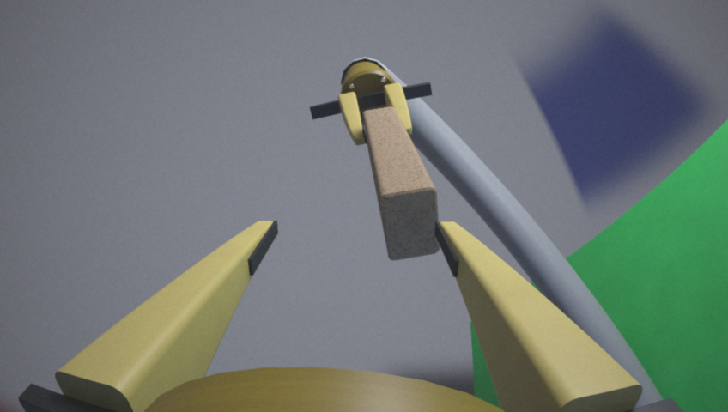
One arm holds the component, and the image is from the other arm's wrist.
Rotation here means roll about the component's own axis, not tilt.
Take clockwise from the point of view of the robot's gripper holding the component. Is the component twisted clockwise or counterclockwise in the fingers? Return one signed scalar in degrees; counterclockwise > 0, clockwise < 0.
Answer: 3
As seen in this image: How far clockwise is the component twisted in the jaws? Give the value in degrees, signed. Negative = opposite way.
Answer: 3
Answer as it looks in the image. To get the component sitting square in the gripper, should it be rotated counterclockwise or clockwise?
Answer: Counterclockwise
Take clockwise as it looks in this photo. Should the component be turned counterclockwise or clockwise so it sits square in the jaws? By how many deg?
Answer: 3° counterclockwise
